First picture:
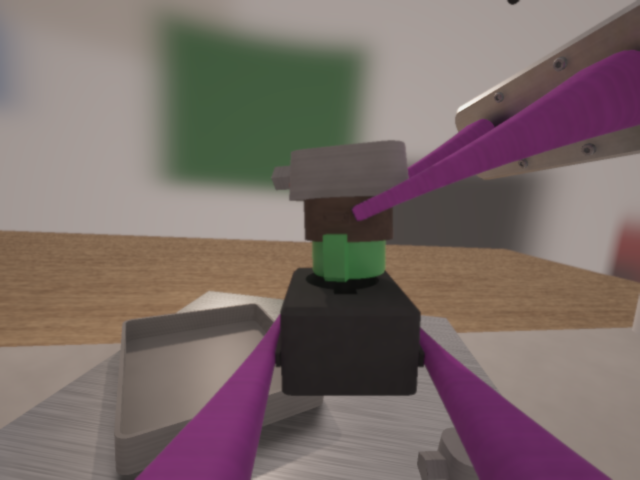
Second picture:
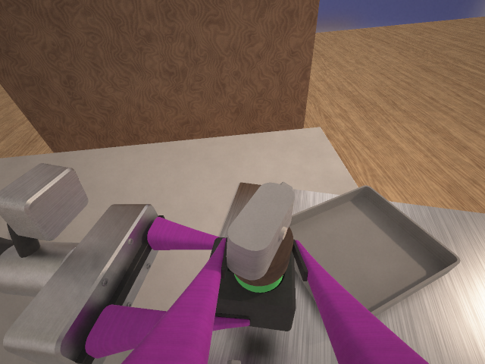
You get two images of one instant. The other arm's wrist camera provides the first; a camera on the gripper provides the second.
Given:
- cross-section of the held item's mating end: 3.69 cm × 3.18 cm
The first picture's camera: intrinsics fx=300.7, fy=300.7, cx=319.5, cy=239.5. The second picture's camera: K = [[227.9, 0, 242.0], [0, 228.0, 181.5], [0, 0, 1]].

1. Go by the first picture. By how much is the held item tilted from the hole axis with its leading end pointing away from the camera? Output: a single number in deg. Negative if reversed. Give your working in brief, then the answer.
If it were straight, the held item would be seen about 75° from end-on
It's seen about 79° from end-on
Its rear end leans 79 - 75 = 4° away from the camera, so its leading end points toward the camera
Answer: -4
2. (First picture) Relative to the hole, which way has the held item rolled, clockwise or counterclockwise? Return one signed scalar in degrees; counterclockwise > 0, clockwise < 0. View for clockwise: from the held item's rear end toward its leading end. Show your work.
Across its leading end, its midline runs from (316, 269) to (382, 272)
Matched to the hole, that would run from (314, 272) to (382, 270)
So it's rolled about 20° clockwise
Answer: -20
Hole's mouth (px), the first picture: (341, 278)
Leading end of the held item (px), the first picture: (348, 271)
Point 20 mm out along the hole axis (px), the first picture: (342, 234)
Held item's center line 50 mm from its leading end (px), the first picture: (346, 155)
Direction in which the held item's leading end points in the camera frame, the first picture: [0.03, 1.00, 0.09]
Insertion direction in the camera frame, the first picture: [0.00, 0.99, 0.15]
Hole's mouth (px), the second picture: (260, 268)
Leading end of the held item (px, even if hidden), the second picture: (258, 269)
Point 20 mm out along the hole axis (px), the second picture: (260, 250)
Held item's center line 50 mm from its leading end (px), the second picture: (263, 214)
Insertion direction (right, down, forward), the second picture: [0.05, 0.78, 0.63]
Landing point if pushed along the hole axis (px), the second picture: (258, 272)
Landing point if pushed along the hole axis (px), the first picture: (348, 279)
